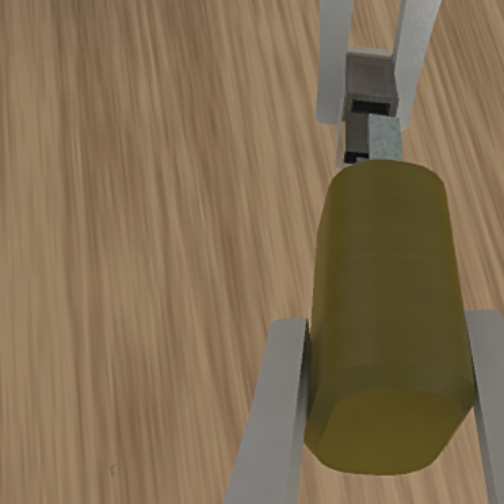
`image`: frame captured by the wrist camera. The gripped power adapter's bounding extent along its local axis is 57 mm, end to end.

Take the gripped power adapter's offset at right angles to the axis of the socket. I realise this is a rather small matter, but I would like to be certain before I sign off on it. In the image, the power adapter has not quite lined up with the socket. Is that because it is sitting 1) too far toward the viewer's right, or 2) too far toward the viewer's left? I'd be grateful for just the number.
1
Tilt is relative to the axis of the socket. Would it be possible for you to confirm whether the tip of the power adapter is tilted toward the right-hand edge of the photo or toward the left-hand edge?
It is tilted toward the right-hand edge.
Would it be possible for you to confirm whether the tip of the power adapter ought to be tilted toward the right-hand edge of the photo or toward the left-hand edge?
It ought to be tilted toward the left-hand edge.
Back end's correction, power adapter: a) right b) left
a
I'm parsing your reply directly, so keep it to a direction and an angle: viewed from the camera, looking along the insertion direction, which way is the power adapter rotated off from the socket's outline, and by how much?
clockwise 4°
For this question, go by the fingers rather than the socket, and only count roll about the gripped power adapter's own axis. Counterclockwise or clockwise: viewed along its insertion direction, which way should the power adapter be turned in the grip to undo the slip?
It should be turned counterclockwise in the grip.
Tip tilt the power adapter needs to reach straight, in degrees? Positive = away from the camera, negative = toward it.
+11°
